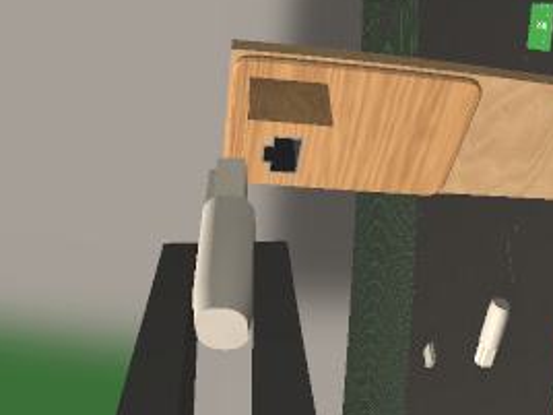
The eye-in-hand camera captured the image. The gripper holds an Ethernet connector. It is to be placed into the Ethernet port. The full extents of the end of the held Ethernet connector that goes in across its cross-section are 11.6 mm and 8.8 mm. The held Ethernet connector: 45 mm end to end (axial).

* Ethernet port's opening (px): (285, 155)
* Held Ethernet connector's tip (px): (233, 176)
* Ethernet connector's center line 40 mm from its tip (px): (223, 309)
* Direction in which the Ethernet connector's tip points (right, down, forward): [-0.01, -0.60, 0.80]
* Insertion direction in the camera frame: [-0.01, -0.67, 0.75]
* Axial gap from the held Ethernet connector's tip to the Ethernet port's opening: 11.1 mm
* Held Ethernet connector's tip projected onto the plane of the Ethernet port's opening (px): (235, 145)
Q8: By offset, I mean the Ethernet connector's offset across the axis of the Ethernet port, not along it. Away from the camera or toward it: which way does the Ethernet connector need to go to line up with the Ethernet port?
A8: away
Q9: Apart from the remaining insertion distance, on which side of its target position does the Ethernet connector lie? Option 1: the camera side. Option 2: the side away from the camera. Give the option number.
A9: 1
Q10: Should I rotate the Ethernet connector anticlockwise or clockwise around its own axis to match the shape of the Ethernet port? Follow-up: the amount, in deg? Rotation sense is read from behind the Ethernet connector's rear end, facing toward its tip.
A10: Clockwise, 7°
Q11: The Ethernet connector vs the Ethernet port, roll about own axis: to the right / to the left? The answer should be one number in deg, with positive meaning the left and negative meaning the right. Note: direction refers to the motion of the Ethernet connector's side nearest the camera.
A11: 7
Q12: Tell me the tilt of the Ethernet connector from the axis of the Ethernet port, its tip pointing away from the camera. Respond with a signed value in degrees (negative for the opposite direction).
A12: 5
